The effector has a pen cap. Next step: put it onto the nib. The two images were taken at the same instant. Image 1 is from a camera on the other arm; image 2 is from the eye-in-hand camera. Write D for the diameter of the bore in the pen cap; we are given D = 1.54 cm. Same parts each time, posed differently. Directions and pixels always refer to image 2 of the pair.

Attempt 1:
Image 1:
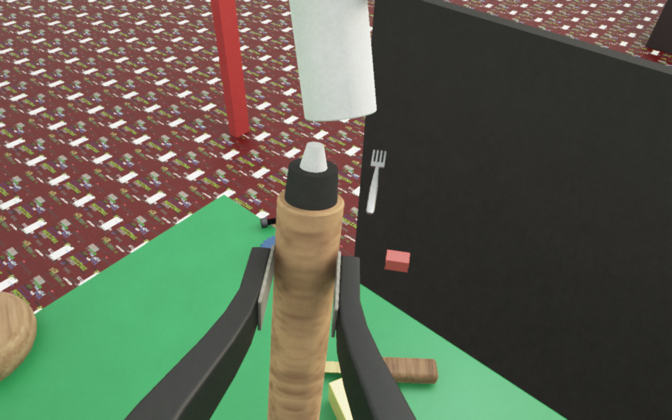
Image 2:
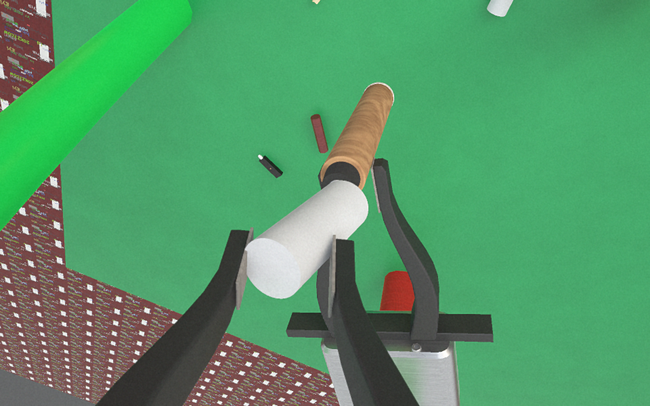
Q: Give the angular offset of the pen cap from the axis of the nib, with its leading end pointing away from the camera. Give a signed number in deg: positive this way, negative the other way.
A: 0.7
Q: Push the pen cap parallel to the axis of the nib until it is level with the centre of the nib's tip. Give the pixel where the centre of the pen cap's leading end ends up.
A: [349, 193]
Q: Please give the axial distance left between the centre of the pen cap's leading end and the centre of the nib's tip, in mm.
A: 8.2 mm

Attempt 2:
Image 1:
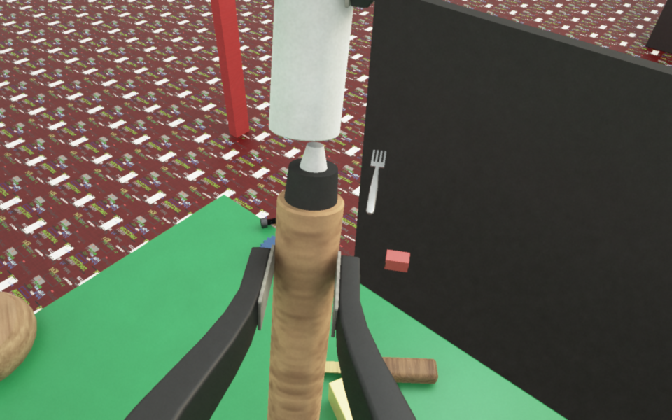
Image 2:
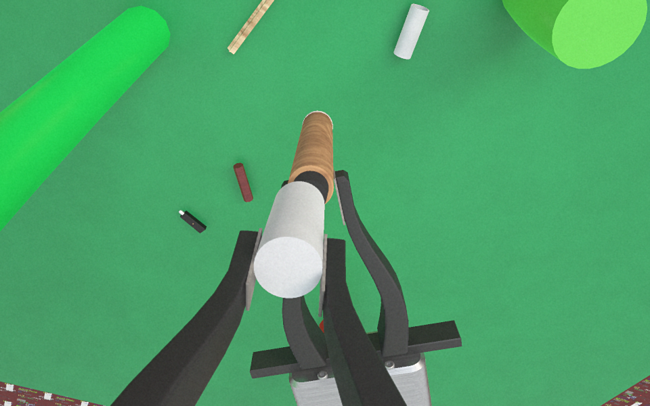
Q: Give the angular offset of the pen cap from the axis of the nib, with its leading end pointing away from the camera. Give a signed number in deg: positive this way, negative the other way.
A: 1.9
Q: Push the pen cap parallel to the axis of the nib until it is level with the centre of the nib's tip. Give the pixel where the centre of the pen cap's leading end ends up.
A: [300, 201]
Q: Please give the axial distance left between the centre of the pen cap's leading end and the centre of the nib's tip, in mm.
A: 3.1 mm

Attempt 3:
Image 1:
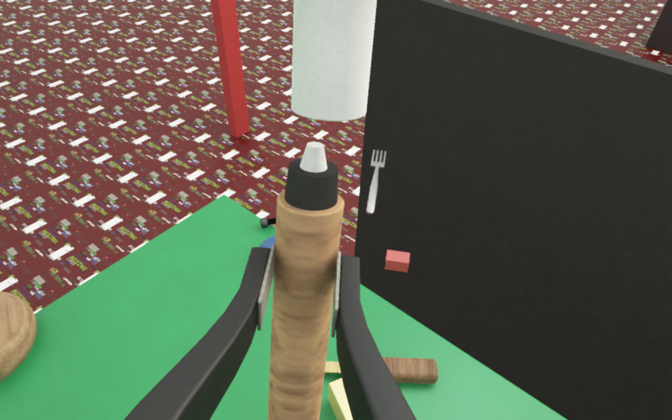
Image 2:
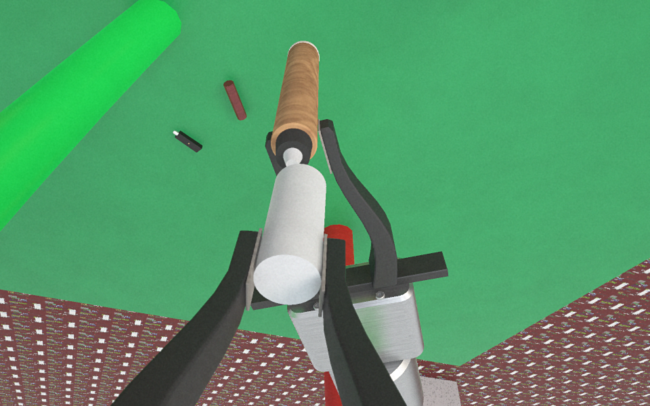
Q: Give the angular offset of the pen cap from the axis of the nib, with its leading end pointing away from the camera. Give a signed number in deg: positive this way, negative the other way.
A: 0.5
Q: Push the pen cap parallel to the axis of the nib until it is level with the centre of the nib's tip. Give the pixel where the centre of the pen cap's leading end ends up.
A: [301, 171]
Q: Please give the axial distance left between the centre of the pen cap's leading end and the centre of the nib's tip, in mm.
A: 9.9 mm

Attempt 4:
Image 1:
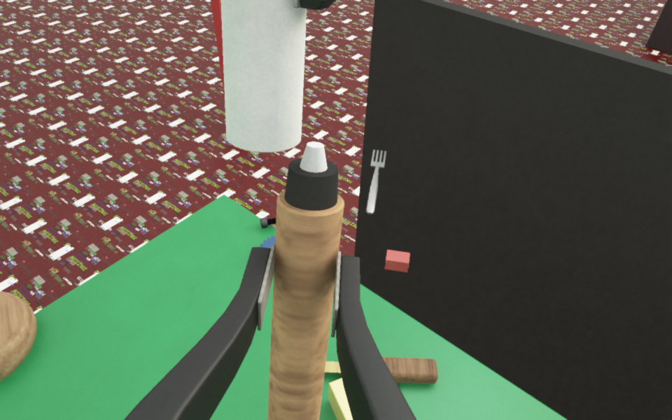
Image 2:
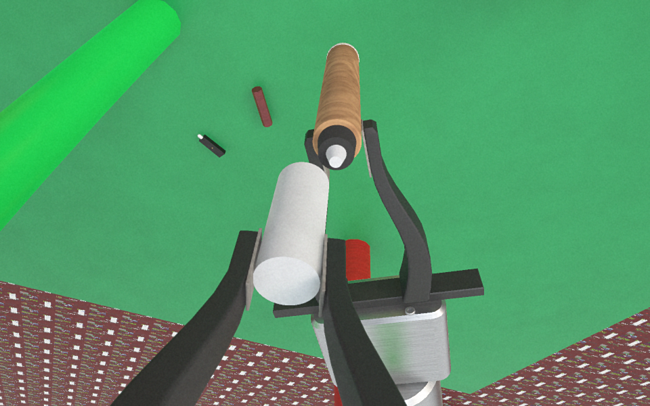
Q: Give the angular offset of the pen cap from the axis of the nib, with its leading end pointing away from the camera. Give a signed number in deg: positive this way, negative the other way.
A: -3.0
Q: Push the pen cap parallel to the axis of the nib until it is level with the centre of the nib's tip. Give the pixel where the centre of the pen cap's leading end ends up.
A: [304, 180]
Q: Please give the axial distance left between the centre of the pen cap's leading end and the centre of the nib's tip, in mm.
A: 2.2 mm

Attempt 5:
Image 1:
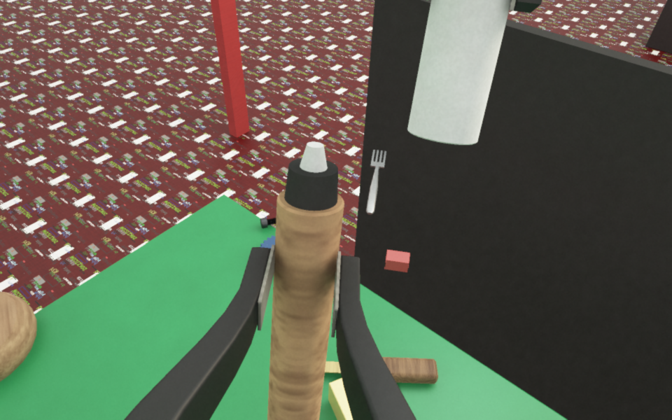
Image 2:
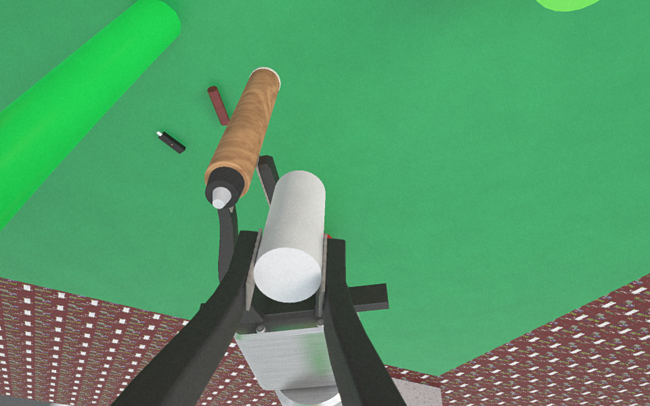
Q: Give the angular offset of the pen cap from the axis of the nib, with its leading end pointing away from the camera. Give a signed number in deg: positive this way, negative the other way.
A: 6.4
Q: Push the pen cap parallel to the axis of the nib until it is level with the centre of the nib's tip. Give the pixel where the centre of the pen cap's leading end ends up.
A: [301, 185]
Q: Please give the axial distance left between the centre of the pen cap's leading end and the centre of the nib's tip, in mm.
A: 4.7 mm
